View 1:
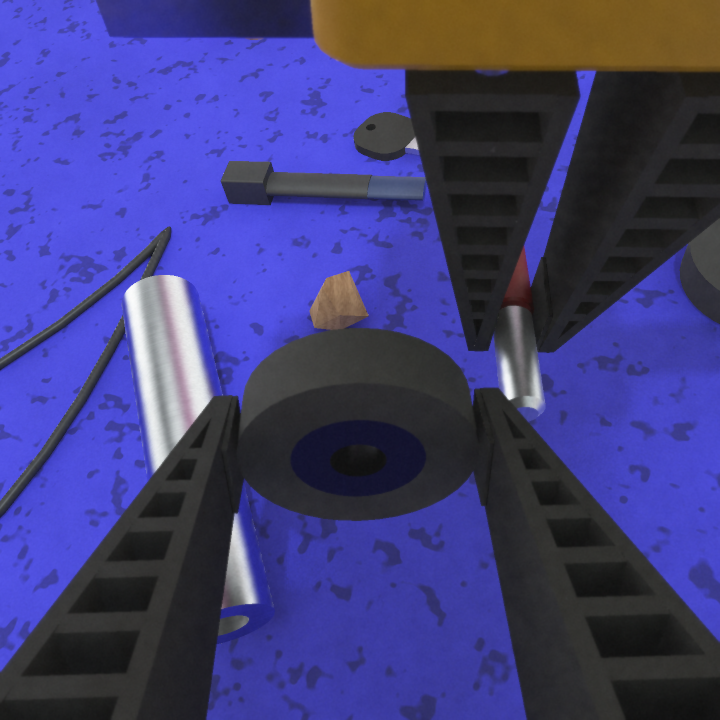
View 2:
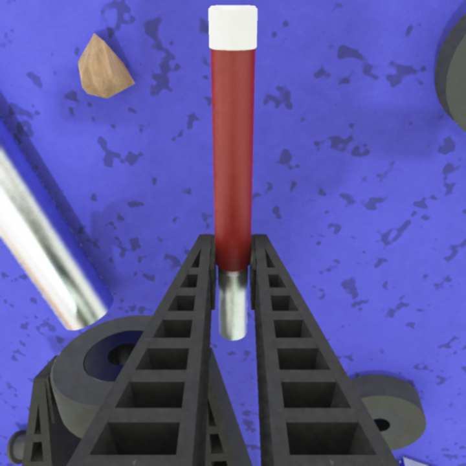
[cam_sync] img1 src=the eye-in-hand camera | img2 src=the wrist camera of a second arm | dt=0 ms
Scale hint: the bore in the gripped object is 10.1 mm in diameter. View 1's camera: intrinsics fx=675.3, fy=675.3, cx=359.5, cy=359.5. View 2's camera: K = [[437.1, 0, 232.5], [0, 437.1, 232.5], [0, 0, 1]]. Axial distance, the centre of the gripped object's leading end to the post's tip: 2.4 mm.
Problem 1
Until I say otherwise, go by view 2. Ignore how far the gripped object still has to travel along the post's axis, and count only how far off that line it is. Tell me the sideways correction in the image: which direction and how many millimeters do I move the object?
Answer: Right, 34 mm
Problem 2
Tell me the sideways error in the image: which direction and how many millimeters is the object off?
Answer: Left, 34 mm
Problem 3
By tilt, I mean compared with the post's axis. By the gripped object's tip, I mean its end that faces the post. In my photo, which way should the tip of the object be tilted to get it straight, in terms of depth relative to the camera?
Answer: Toward the camera
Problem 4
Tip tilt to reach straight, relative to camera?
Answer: 6° toward the camera.
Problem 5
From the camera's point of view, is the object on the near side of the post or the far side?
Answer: The near side.
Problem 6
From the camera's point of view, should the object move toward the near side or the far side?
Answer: Toward the far side.
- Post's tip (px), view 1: (524, 414)
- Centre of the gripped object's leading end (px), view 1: (356, 404)
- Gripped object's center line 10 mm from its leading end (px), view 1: (357, 447)
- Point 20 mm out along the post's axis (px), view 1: (536, 508)
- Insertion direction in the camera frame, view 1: [0.04, -0.80, 0.60]
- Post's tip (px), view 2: (233, 334)
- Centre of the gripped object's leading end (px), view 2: (124, 353)
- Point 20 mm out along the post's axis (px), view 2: (233, 380)
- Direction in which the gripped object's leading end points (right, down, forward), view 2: [-0.07, -0.91, -0.40]
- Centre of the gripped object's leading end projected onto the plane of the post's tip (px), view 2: (123, 347)
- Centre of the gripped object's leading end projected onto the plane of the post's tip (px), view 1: (357, 393)
